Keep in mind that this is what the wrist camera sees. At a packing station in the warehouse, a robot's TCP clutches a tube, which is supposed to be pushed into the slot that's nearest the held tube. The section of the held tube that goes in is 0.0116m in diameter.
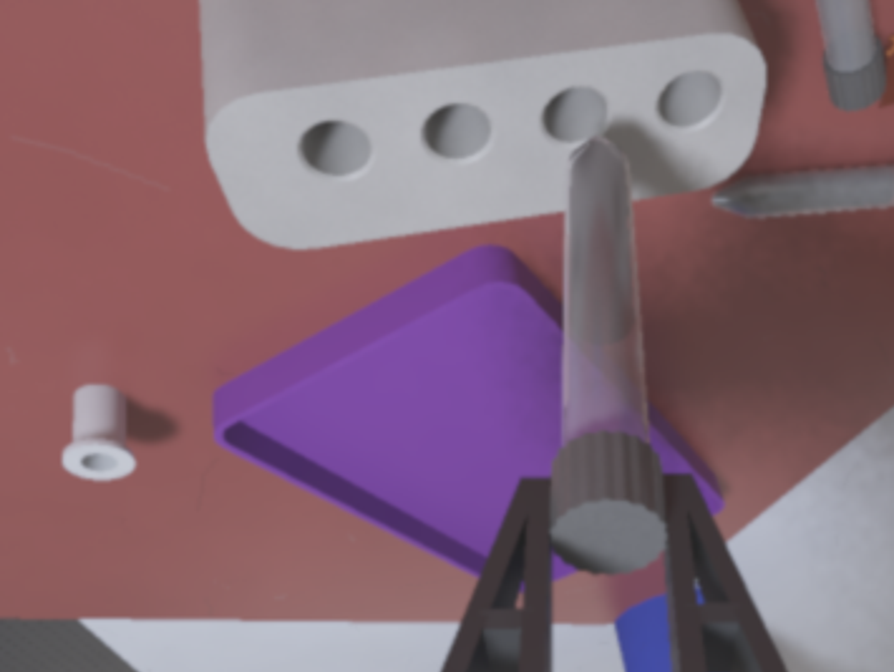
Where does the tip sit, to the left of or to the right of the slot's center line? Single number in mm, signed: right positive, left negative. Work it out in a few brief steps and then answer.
Tip at (596, 142), slot at (576, 118)
Gap along the axis ≈ 7.6 mm
Pushed straight in, it lands at (588, 114)
Its miss has a component of 12.9 px right
Scale that way ≈ 5.29 px/mm
Offset = 12.9 / 5.29 = 2.4 mm
Answer: 2.4
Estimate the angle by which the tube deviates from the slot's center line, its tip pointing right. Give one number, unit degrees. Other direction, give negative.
8
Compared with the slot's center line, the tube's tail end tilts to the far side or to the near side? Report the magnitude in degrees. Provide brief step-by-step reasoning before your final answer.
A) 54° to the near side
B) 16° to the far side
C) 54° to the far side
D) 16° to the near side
Tip at (596, 142)
50 mm back along its center line: (601, 306)
If it were straight, that would be at (660, 355)
The difference has a component of 52.2 px to the near side
At about 3.87 px/mm, that's 52.2 / 3.87 = 13.5 mm
Its tail end leans asin(13.5 / 50) = 16° that way, so its tip points to the far side
Answer: D
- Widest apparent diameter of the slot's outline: 66 px
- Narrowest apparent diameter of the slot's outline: 54 px
